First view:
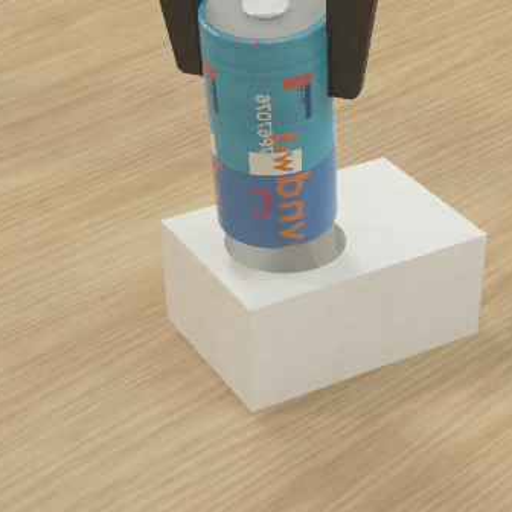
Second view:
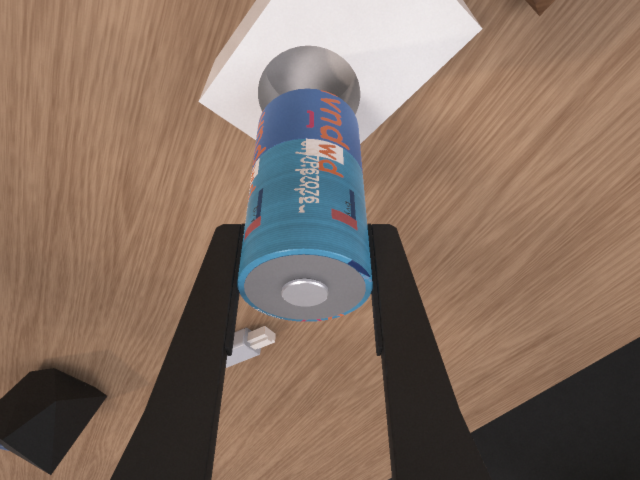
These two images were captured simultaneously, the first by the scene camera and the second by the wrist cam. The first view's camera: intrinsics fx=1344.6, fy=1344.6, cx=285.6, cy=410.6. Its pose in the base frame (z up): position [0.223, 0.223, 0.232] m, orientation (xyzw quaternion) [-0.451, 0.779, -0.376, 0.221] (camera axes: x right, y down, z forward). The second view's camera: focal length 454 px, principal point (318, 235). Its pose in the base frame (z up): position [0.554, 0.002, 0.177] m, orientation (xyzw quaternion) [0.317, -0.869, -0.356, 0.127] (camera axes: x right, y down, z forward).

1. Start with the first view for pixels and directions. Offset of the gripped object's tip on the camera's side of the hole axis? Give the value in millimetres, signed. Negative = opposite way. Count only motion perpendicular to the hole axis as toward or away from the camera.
+5.6
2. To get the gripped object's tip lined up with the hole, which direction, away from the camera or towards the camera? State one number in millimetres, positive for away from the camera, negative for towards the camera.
+5.6
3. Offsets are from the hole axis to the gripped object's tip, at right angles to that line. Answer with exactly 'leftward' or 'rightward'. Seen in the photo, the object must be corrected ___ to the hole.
rightward
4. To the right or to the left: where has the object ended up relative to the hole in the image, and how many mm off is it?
To the left, 2.2 mm
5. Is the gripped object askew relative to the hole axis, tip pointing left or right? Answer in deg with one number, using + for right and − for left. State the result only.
+2.2
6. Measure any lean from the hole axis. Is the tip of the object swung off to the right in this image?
Yes.
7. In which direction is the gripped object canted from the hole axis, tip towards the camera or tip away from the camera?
away
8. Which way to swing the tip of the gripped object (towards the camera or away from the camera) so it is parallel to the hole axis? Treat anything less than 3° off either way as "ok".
towards
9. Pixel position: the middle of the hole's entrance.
(285, 240)
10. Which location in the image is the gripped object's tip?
(277, 212)
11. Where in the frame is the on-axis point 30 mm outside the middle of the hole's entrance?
(284, 144)
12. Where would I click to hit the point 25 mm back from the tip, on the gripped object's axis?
(272, 134)
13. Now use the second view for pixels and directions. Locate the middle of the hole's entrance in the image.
(309, 97)
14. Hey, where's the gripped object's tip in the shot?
(308, 131)
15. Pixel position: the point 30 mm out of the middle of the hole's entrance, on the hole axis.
(307, 146)
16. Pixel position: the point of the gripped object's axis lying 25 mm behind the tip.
(307, 186)
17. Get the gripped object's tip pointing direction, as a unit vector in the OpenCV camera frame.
[0.00, -0.78, 0.63]
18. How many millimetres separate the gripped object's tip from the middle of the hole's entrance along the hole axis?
12.2 mm
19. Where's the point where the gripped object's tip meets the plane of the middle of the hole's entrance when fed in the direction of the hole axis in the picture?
(309, 113)
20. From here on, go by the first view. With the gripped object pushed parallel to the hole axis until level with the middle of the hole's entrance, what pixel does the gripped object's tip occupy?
(277, 250)
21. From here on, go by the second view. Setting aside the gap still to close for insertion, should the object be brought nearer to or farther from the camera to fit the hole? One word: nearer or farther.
nearer
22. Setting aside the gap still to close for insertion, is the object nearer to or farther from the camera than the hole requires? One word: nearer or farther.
farther
